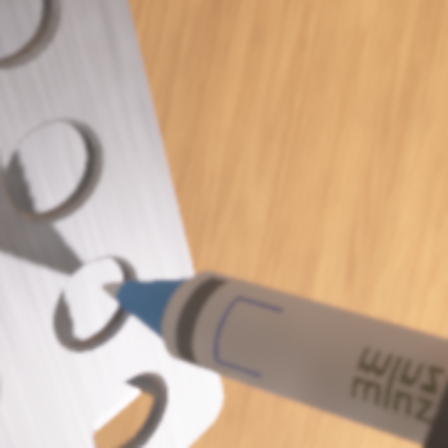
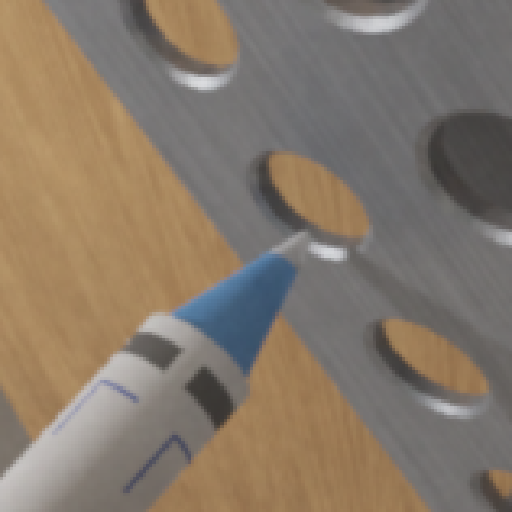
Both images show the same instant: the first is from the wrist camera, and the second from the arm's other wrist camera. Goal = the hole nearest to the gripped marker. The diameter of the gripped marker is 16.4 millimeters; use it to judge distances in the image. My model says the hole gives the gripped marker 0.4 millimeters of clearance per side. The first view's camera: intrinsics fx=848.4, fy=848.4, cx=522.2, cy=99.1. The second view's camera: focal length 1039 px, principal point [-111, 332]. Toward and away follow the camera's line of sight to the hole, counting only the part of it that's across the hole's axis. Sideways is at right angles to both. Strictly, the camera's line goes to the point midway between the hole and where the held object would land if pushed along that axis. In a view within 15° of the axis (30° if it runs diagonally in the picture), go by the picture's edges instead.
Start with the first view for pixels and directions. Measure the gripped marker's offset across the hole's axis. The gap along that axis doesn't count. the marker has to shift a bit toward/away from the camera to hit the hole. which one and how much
away, 2.2 mm
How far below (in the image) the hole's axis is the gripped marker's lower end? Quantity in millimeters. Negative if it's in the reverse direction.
-3.4
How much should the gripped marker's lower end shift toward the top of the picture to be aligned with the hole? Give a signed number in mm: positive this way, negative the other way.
-3.4
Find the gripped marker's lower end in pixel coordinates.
[104, 286]
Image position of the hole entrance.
[98, 303]
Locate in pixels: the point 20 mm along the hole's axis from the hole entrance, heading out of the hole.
[173, 335]
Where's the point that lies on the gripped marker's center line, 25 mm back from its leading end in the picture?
[203, 317]
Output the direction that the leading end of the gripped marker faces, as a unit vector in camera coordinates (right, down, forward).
[-0.91, -0.14, 0.40]
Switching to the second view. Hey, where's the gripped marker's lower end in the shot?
[307, 235]
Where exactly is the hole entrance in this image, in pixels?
[306, 206]
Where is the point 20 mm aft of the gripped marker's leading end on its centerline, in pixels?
[214, 338]
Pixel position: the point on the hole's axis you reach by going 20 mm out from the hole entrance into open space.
[210, 305]
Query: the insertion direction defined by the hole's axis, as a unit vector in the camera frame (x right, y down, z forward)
[0.71, -0.68, 0.20]
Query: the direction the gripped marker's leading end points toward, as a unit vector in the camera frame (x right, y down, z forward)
[0.69, -0.71, 0.16]
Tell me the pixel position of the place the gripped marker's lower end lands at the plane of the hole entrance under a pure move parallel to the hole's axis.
[314, 228]
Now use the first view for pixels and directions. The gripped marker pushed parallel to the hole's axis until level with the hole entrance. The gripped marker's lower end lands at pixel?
[99, 284]
